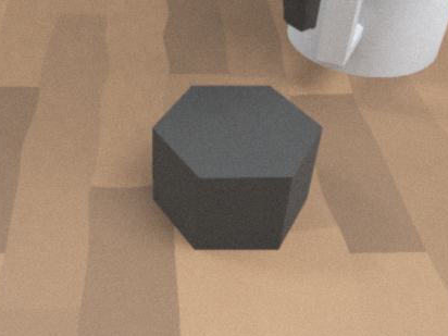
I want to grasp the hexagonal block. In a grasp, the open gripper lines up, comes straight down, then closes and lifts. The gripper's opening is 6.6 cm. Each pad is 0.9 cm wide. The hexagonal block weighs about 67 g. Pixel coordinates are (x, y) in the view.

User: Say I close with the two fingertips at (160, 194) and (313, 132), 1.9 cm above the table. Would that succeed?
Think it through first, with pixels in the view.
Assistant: Way in: clear.
The fingers overlap it by 1.5 cm from their tips.
Width at the pads: 5.0 cm
Once gripped, the pads press on it head-on.
Weight: about 67 g
Center of mass: (233, 164), 0.2 cm horizontally from the middle of where it's gripped
The pads can hold that.
Answer: Yes.
